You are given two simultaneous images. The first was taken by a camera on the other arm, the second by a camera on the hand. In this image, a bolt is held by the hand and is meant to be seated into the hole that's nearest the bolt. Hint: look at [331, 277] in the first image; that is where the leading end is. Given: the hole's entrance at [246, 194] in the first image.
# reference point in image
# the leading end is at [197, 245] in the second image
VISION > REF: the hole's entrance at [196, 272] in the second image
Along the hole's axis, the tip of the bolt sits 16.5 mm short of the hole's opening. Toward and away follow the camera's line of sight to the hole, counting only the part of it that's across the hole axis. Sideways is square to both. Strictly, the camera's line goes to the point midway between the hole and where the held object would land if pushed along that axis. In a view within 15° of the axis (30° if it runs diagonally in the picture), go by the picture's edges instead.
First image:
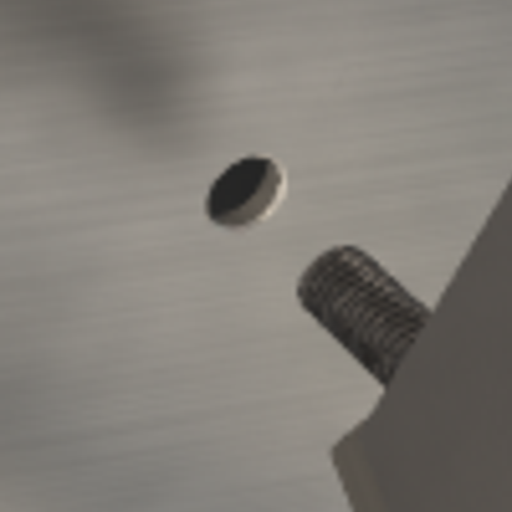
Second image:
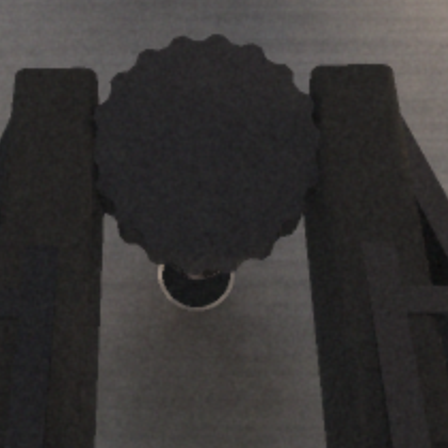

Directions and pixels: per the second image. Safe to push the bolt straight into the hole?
Yes. It's lined up and straight, so guide it straight in.
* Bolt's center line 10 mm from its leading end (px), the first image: [389, 332]
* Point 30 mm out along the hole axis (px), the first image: [411, 350]
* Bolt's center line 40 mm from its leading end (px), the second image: [204, 156]
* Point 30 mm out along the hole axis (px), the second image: [199, 221]
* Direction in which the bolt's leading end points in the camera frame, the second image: [0.02, 0.31, 0.95]
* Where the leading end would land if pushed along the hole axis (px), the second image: [196, 270]
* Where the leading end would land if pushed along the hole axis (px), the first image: [246, 196]
